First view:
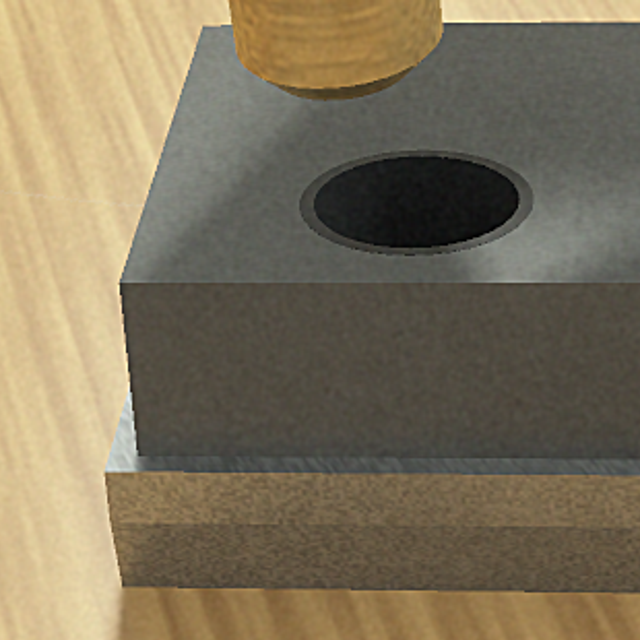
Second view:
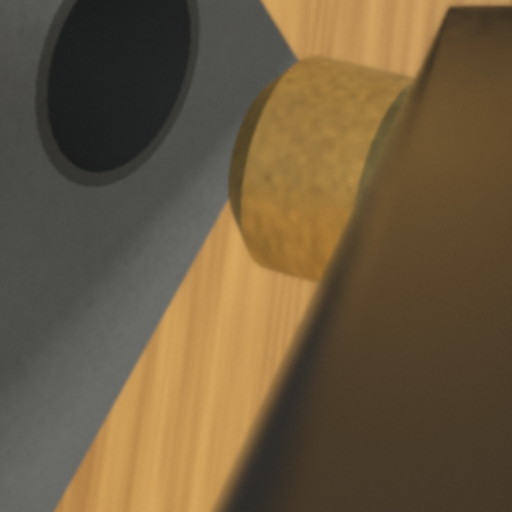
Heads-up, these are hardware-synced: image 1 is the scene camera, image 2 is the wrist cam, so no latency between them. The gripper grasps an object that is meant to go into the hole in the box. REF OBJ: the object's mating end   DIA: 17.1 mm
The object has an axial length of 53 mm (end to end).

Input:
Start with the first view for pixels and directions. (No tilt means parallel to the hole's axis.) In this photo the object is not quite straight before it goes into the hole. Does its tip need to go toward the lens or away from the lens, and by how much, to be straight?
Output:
Toward the lens, 5.2°

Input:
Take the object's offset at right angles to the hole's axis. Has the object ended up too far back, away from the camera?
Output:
Yes

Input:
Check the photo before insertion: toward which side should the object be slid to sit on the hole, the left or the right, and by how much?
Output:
The right, 5.8 mm

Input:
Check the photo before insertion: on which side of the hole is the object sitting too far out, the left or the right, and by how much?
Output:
The left, 5.8 mm

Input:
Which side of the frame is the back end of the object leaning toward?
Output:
Left

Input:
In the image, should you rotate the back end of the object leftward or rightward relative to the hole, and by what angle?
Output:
Rightward, 3.8°

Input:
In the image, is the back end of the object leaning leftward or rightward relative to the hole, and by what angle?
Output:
Leftward, 3.8°
